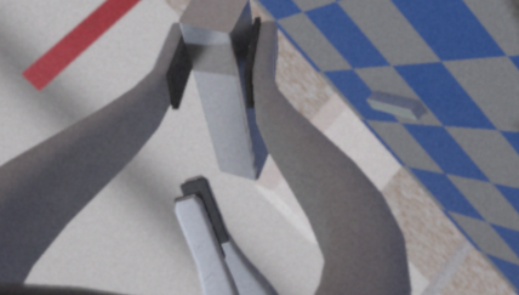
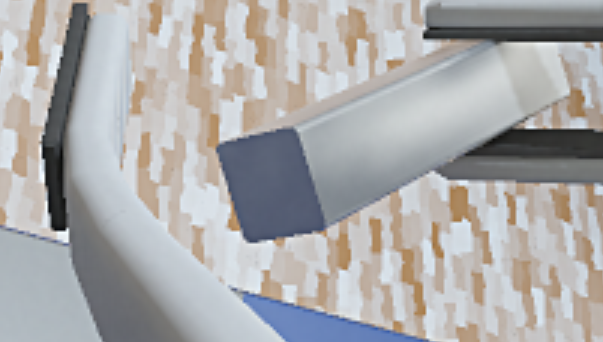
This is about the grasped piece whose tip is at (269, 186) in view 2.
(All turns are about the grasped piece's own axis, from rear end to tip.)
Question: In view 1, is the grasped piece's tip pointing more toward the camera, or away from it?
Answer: away
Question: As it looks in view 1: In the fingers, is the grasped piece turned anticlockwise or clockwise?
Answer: clockwise
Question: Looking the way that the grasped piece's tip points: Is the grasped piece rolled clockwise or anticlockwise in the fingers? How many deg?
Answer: 17 degrees clockwise
